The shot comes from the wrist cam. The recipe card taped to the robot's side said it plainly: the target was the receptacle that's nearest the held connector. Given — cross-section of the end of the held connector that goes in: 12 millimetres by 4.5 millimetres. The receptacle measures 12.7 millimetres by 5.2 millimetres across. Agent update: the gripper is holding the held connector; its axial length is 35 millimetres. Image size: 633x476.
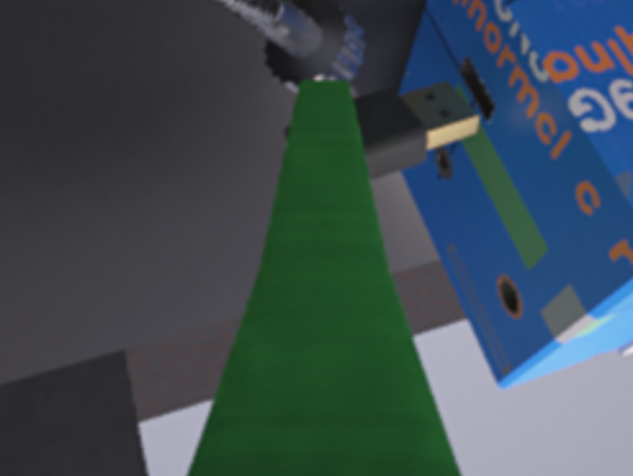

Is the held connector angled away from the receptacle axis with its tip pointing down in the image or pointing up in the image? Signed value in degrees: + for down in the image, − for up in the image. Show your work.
Tip at (461, 105)
20 mm back along its center line: (370, 135)
If it were straight, that would be at (366, 129)
The difference has a component of 7.3 px down in the image
At about 5.34 px/mm, that's 7.3 / 5.34 = 1.4 mm
Its tail end leans asin(1.4 / 20) = 4° that way, so its tip points up in the image
Answer: -4
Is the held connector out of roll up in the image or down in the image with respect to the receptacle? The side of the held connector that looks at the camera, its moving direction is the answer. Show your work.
Across its tip, its midline runs from (445, 88) to (478, 124)
Matched to the receptacle, that would run from (446, 82) to (476, 130)
So it's rolled about 16° up in the image
Answer: Up
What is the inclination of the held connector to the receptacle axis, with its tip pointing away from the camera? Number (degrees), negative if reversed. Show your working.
Tip at (461, 105)
20 mm back along its center line: (370, 135)
If it were straight, that would be at (366, 129)
The difference has a component of 1.5 px towards the camera
At about 1.66 px/mm, that's 1.5 / 1.66 = 0.9 mm
Its tail end leans asin(0.9 / 20) = 3° that way, so its tip points away from the camera
Answer: +3
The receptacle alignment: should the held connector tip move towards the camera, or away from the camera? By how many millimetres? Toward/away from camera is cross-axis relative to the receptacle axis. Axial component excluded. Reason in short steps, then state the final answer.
Tip at (461, 105), receptacle at (477, 88)
Gap along the axis ≈ 4.1 mm
Pushed straight in, it lands at (480, 101)
Its miss has a component of 0.1 px towards the camera
Scale that way ≈ 2.41 px/mm
Offset = 0.1 / 2.41 = 0.0 mm
Answer: 0.0 mm
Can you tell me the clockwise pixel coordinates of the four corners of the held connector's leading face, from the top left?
(446, 79), (480, 115), (477, 133), (444, 97)
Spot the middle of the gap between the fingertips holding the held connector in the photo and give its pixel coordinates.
(324, 127)
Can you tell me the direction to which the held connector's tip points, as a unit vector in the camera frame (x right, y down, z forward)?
[0.91, -0.29, 0.29]
